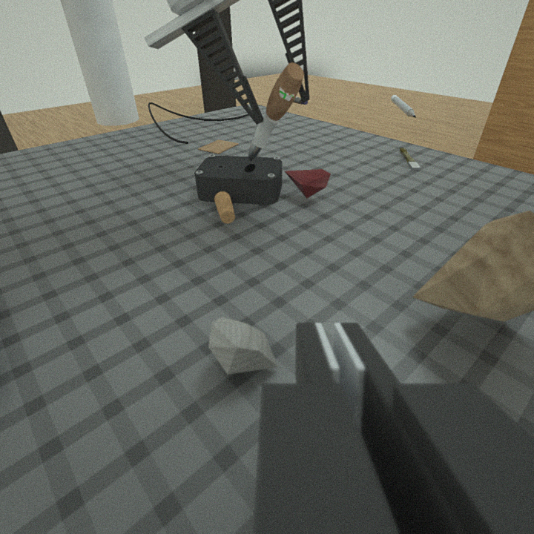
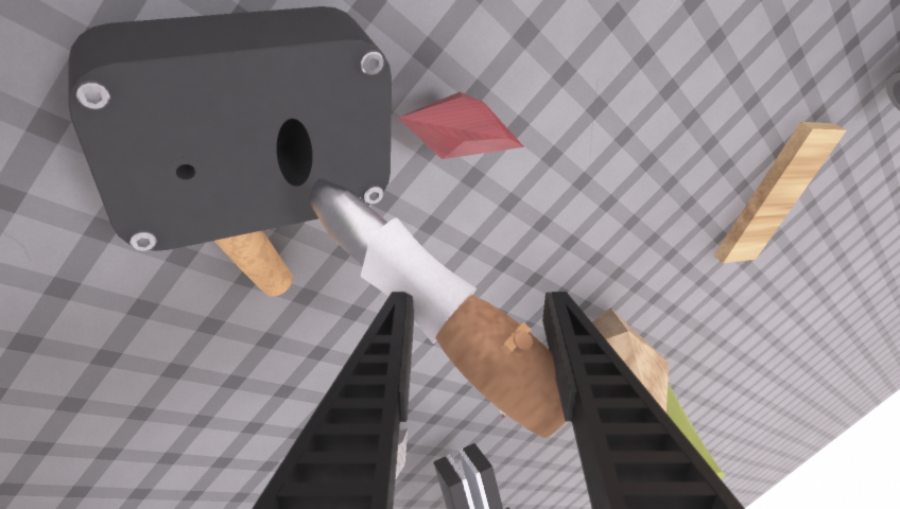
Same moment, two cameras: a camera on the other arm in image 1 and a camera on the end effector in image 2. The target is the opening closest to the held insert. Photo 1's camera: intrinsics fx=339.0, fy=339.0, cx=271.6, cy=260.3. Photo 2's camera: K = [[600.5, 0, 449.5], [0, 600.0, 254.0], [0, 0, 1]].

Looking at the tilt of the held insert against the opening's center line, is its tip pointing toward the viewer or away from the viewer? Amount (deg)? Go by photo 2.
28.0 deg toward
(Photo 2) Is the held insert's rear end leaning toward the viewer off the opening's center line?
no
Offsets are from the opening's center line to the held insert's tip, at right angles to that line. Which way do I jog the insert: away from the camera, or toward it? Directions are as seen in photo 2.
toward
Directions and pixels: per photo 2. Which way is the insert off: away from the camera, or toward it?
away
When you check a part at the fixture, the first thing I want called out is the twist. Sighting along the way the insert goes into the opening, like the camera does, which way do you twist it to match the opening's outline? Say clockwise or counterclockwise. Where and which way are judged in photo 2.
clockwise
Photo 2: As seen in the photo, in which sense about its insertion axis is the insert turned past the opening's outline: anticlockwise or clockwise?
anticlockwise
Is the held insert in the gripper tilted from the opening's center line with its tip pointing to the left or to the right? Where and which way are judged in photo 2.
left
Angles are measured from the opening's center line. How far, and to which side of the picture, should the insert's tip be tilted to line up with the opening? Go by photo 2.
20.4° to the right
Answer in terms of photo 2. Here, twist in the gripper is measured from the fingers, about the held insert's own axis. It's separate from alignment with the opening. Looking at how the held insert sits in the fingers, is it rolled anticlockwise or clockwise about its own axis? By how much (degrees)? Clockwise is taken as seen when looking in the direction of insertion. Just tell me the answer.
19.6 deg clockwise
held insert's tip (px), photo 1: (250, 156)
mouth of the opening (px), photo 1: (250, 168)
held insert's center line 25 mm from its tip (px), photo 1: (263, 133)
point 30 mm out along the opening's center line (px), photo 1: (248, 131)
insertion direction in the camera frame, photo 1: [0.01, 0.80, 0.60]
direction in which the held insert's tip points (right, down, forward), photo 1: [-0.41, 0.44, 0.80]
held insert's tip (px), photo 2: (317, 192)
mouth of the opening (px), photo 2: (294, 153)
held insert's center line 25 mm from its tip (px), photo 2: (392, 260)
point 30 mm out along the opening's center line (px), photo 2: (329, 225)
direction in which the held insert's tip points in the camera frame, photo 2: [-0.74, -0.65, 0.17]
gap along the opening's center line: 11.6 mm
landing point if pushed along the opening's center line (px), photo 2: (304, 167)
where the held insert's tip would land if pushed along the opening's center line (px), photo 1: (251, 170)
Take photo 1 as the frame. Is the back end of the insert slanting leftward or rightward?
It slants rightward.
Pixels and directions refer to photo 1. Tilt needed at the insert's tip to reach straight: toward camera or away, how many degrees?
Toward, 26.0°
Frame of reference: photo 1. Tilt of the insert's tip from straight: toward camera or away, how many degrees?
Away, 26.0°
